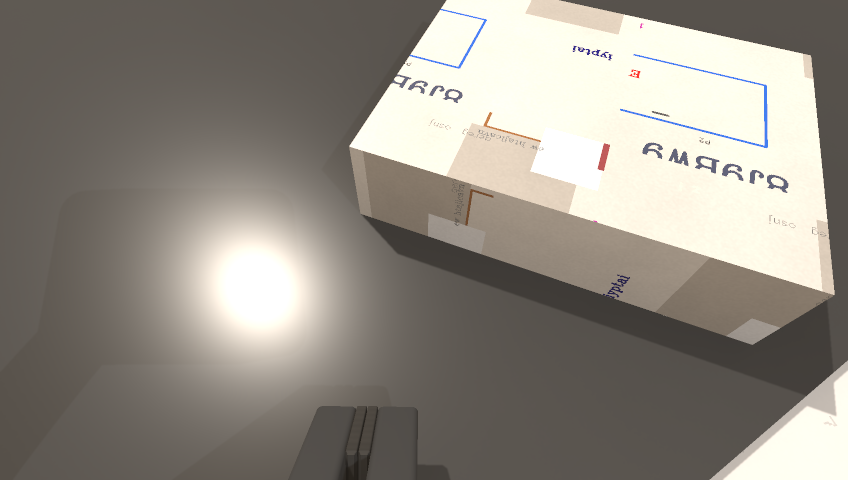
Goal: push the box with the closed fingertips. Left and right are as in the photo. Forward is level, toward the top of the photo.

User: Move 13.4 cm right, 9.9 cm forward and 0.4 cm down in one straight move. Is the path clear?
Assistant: No.
